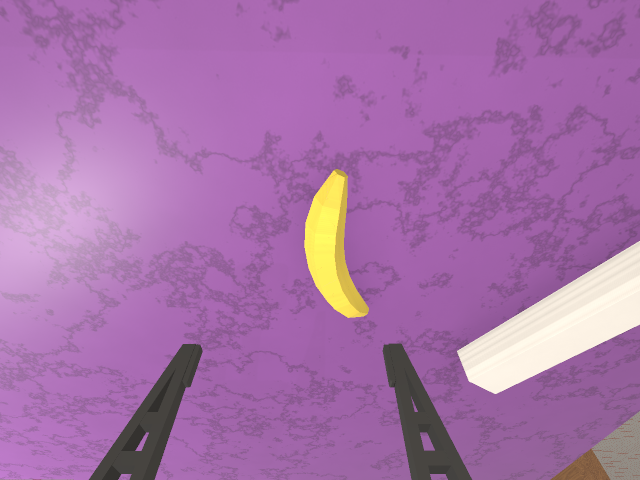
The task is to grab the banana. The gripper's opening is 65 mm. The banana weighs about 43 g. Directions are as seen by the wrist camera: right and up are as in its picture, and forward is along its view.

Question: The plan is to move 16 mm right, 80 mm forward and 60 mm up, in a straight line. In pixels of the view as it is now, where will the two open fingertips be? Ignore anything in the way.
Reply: (276, 204) and (382, 204)

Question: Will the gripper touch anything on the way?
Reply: No.

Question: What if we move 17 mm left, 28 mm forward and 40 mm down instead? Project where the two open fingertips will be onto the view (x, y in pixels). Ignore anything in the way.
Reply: (188, 414) and (333, 414)

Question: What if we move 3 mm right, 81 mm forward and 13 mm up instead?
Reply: (256, 281) and (361, 281)

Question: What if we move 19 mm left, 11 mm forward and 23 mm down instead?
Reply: (164, 395) and (329, 395)

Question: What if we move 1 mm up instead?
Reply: (202, 343) and (382, 343)

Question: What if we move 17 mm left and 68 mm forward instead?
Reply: (217, 306) and (330, 306)
